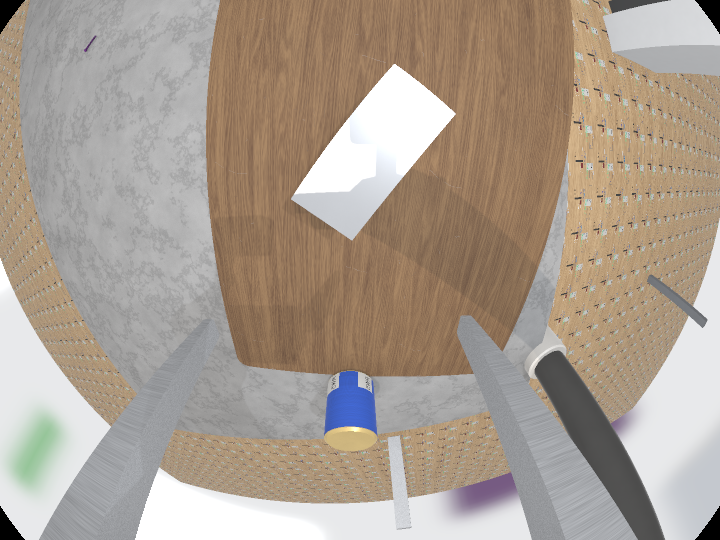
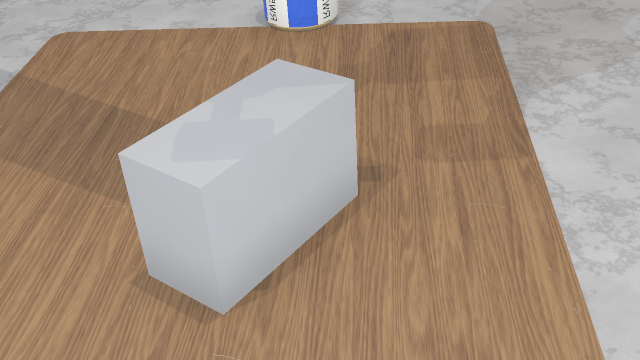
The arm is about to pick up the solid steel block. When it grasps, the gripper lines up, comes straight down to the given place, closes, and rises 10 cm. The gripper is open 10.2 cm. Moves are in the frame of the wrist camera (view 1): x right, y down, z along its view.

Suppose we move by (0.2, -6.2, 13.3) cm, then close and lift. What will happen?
It slips out of the fingers as they lift.

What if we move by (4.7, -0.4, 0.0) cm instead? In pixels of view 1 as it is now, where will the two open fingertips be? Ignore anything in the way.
(322, 323) and (546, 308)

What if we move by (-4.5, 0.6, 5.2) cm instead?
(198, 316) and (351, 318)

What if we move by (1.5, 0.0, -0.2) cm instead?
(243, 330) and (492, 323)

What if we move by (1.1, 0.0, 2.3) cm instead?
(258, 319) and (463, 314)
